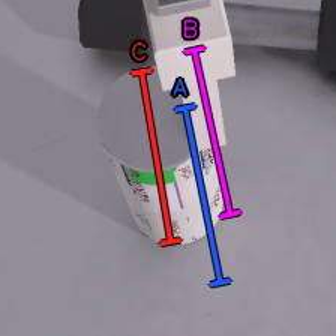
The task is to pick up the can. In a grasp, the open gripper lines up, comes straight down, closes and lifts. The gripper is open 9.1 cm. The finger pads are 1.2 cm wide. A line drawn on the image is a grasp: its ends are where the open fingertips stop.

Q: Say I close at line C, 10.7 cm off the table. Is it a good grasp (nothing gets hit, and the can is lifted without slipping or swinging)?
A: Yes
